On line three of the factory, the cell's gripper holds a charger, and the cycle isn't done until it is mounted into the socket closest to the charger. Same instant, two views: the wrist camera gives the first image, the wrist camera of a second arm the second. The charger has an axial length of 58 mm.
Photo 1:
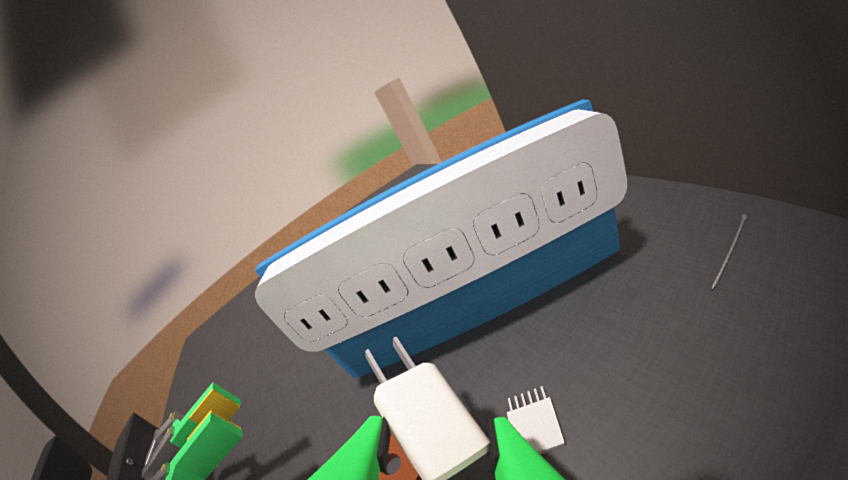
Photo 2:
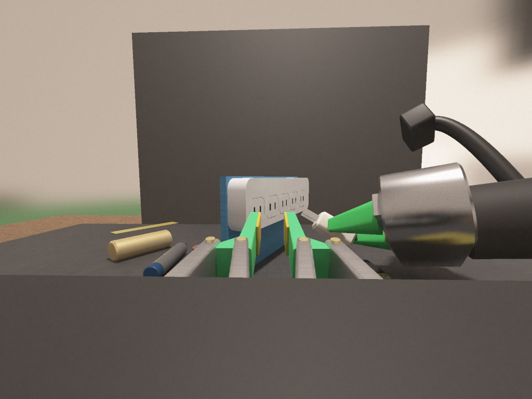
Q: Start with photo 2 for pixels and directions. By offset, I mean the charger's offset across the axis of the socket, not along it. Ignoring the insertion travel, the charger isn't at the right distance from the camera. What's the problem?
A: It's too far from the camera.
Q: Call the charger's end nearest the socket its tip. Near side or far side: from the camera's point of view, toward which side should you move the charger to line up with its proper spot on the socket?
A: Near side
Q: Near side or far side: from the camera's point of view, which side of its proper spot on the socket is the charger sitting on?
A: Far side
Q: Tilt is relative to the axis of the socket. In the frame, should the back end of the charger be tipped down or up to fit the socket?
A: up
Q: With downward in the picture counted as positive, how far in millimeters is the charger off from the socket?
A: +3.8 mm
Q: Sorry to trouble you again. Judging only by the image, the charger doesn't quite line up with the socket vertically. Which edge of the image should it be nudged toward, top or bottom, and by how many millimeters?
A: Top, 3.8 mm
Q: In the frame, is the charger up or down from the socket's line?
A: It's down from the line in the frame.
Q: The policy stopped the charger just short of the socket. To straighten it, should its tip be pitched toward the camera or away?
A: Its tip should be pitched away from the camera.
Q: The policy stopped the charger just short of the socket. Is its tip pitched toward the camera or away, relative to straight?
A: Its tip is pitched toward the camera.
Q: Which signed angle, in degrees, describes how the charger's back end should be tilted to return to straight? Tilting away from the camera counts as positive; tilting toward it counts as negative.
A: -20°
